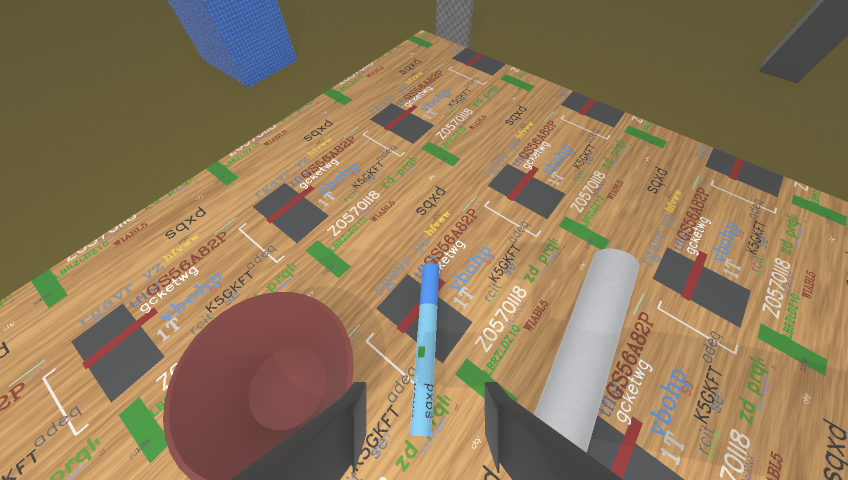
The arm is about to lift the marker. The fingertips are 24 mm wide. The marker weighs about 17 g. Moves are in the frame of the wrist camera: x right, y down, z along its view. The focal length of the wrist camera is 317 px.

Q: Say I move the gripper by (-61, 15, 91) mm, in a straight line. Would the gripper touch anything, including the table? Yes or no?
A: No

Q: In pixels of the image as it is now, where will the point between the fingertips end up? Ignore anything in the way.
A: (344, 363)

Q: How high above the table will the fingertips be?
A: 33 mm

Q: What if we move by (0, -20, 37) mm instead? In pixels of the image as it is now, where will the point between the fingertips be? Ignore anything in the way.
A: (425, 340)

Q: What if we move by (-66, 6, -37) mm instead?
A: (237, 479)
